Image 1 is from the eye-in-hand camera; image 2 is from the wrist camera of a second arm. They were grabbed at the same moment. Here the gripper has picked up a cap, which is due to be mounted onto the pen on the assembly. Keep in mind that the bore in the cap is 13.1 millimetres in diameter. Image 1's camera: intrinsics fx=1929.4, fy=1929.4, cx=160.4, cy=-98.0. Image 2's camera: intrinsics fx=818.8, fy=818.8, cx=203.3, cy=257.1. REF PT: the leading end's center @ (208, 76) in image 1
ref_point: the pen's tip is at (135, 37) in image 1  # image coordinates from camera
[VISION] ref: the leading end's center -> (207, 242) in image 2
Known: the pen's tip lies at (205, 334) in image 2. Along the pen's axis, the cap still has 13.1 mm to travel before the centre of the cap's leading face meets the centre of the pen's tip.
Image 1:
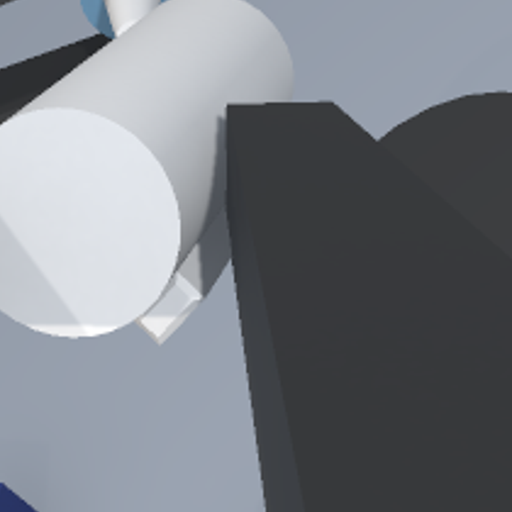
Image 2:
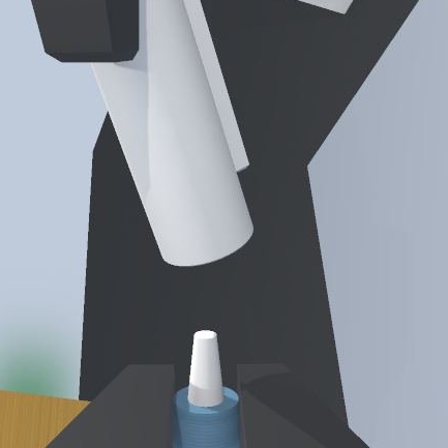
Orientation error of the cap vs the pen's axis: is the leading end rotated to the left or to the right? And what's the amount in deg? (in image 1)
Right, 14 degrees
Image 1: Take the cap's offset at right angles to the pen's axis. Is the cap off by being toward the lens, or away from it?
Toward the lens, 1.3 mm.
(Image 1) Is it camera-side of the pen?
Yes.
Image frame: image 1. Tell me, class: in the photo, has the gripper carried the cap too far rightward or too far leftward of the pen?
It has carried it too far rightward.
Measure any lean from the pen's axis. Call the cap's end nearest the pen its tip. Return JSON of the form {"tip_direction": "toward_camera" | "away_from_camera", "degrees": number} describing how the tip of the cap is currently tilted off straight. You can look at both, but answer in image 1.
{"tip_direction": "away_from_camera", "degrees": 14}
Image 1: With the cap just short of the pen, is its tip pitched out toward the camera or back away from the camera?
Back away from the camera
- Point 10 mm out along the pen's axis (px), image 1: (137, 82)
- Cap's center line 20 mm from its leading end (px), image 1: (155, 131)
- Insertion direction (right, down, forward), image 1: [-0.04, -0.33, 0.94]
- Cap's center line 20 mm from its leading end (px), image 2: (168, 125)
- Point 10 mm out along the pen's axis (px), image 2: (205, 273)
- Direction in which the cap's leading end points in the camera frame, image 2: [0.29, 0.85, 0.43]
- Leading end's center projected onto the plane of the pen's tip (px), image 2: (208, 319)
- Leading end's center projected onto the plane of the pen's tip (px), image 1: (199, 18)
